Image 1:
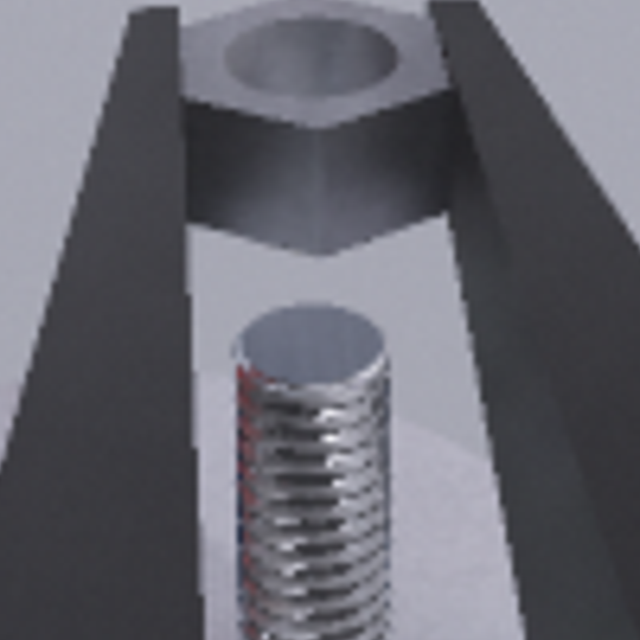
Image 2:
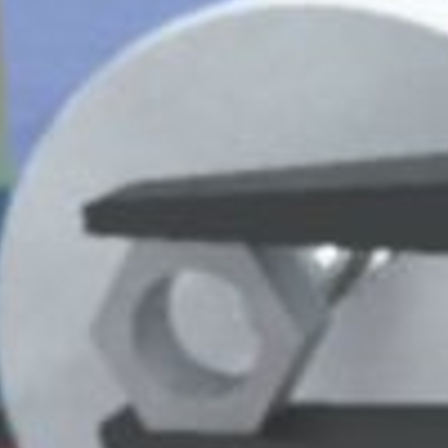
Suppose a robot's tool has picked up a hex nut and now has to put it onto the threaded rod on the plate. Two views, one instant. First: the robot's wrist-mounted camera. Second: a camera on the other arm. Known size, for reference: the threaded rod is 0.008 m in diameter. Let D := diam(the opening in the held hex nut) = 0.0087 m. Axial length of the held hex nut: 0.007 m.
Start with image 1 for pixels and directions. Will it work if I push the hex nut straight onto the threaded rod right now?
Yes. It's lined up and straight, so push it straight on.
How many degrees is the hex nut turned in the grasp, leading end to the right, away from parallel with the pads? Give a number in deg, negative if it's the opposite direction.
0.0
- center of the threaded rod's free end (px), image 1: (312, 343)
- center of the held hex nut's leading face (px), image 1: (312, 183)
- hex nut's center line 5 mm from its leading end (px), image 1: (311, 90)
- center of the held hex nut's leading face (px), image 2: (230, 311)
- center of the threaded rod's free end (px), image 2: (273, 283)
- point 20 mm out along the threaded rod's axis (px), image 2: (168, 356)
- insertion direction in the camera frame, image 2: [0.22, -0.28, 0.94]
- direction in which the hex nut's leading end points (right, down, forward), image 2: [0.21, -0.28, 0.94]
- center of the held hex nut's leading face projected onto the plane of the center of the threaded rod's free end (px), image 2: (272, 282)
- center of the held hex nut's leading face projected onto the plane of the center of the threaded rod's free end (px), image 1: (314, 342)
